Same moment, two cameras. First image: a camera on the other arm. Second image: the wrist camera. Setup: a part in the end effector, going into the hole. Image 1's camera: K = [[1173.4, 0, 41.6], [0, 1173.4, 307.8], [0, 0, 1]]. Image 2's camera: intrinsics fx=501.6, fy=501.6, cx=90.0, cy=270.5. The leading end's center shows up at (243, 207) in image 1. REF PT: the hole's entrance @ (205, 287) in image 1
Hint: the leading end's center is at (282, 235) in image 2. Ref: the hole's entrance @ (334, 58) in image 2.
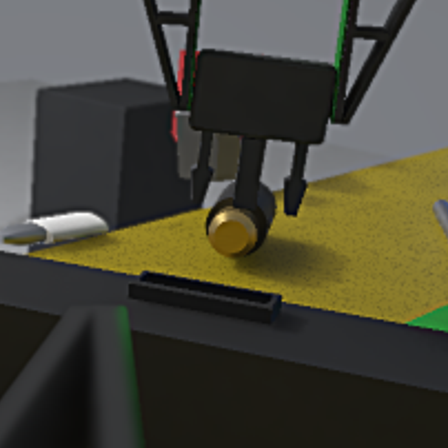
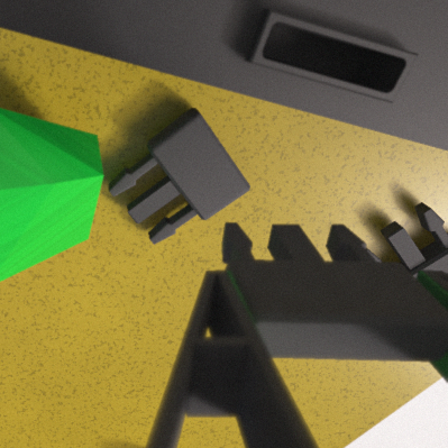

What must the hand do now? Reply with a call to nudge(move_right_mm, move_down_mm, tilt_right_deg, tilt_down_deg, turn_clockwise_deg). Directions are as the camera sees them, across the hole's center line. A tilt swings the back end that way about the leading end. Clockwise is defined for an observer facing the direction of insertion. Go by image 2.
nudge(7.3, -33.9, 2, -1, 14)
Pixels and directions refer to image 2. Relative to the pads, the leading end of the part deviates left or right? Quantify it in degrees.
Right, 2.3°
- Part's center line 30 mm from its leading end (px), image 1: (263, 82)
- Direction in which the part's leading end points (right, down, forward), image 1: [-0.10, 0.94, 0.33]
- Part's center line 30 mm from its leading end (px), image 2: (334, 319)
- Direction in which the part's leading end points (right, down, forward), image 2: [0.04, -0.52, 0.85]
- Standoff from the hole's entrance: 10 mm
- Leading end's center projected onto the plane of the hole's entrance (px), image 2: (267, 216)
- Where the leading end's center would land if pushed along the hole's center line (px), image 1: (239, 246)
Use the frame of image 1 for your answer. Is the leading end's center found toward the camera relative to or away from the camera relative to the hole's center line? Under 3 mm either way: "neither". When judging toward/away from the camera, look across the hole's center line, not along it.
Away
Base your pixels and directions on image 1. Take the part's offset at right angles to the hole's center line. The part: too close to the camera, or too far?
Too far
